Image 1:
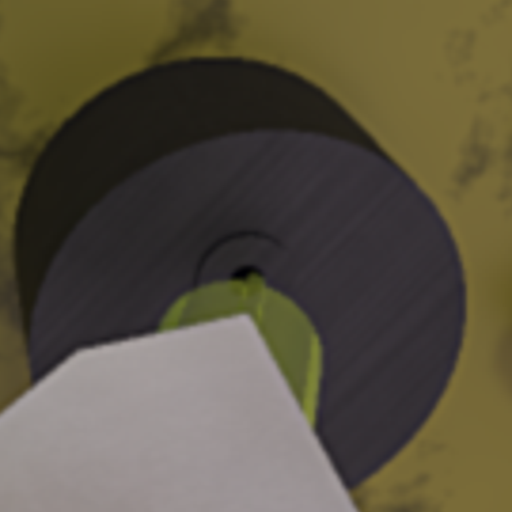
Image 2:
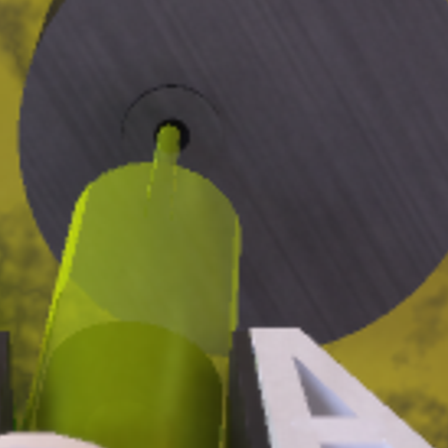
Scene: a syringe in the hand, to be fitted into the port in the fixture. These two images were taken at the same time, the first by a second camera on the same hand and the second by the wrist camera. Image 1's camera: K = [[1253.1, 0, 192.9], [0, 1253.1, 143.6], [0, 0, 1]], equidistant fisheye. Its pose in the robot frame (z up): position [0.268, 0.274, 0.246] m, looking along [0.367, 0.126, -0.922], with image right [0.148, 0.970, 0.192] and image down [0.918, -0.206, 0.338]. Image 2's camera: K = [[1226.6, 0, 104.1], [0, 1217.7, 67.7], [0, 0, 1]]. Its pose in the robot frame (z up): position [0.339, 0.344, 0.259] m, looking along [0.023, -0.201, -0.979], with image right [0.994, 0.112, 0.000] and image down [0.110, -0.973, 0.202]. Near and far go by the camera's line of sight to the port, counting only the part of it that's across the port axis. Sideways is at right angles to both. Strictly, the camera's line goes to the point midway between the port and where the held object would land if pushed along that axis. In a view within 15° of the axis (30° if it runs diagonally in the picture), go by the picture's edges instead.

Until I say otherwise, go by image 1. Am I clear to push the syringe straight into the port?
No. Tilt the syringe's rear end 17 degrees right and 11 degrees away from the camera, pivoting on its tip. Move the syringe 1.1 mm left. Then slide it straight in.
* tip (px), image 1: (256, 284)
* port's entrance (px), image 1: (246, 281)
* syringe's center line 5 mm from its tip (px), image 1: (252, 298)
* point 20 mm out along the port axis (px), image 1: (281, 347)
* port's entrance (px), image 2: (172, 136)
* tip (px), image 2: (169, 134)
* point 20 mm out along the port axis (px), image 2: (180, 175)
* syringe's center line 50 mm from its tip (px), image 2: (133, 384)
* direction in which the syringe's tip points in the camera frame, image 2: [0.12, -0.50, 0.86]
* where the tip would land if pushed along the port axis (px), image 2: (168, 129)
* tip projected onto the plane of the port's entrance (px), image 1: (251, 276)
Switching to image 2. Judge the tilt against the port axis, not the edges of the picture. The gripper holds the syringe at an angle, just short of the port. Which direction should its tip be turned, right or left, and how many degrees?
Left, 11 degrees
